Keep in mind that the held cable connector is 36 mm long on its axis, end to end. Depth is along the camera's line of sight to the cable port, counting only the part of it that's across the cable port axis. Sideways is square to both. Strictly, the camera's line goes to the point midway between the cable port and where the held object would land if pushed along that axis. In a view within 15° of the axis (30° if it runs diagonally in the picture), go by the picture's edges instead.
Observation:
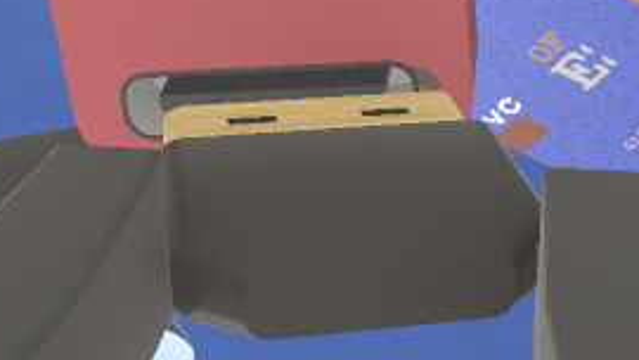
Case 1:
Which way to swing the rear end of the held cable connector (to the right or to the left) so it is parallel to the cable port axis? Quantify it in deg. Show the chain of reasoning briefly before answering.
Leading end at (311, 124)
30 mm back along its center line: (368, 261)
If it were straight, that would be at (265, 278)
The difference has a component of 91.4 px to the right
At about 12.14 px/mm, that's 91.4 / 12.14 = 7.5 mm
Its rear end leans asin(7.5 / 30) = 14° that way, so its leading end points to the left
Answer: Left, 14°
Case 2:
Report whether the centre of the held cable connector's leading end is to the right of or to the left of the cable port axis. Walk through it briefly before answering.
Leading end at (311, 124), cable port at (270, 101)
Gap along the axis ≈ 5.4 mm
Pushed straight in, it lands at (318, 102)
Its miss has a component of 46.0 px to the right
Scale that way ≈ 9.83 px/mm
Offset = 46.0 / 9.83 = 4.7 mm
Answer: Right
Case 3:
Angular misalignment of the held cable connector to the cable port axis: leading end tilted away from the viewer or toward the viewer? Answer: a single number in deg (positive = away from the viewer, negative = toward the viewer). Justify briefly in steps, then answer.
Leading end at (311, 124)
30 mm back along its center line: (368, 261)
If it were straight, that would be at (265, 278)
The difference has a component of 40.2 px toward the viewer
At about 10.37 px/mm, that's 40.2 / 10.37 = 3.9 mm
Its rear end leans asin(3.9 / 30) = 7° that way, so its leading end points away from the viewer
Answer: +7
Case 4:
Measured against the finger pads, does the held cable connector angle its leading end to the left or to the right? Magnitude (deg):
Left, 16°
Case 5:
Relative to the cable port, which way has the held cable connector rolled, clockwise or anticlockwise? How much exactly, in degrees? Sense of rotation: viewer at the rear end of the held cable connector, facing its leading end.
Clockwise, 6°
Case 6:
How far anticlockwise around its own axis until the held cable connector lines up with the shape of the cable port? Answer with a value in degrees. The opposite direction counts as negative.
+6
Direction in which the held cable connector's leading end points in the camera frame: [-0.26, -0.44, 0.86]
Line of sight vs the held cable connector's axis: 24°
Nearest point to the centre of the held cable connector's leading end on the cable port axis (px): (262, 123)
